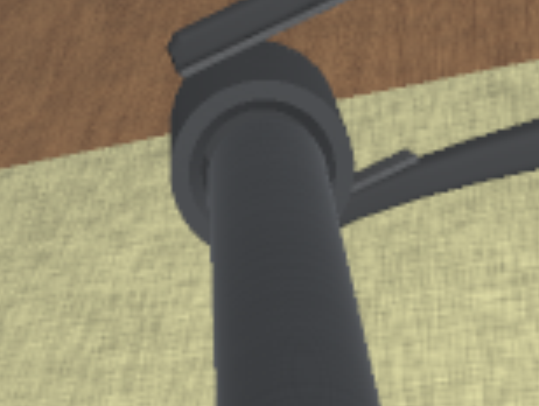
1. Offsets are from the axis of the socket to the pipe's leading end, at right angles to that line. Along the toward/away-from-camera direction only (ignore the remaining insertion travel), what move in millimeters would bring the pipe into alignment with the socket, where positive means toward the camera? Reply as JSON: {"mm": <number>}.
{"mm": -3.1}
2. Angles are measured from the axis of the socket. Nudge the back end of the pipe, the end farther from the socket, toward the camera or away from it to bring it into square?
Toward the camera
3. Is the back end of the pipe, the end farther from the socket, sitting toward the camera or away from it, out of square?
Away from it
